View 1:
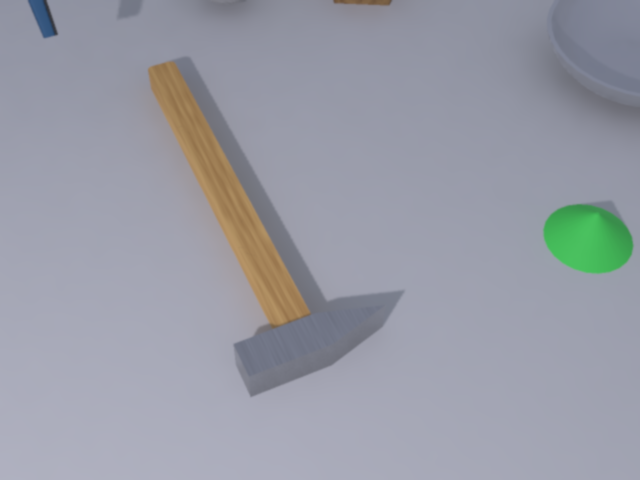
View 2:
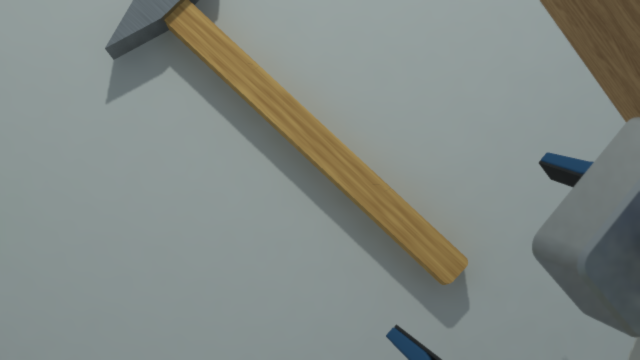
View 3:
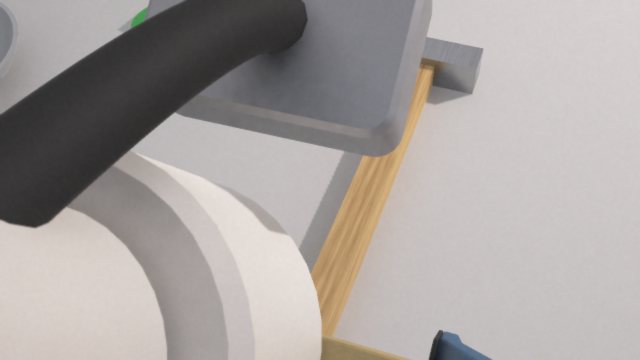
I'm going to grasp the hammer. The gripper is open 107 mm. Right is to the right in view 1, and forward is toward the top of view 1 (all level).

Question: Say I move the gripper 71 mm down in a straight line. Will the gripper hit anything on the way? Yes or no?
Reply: Yes
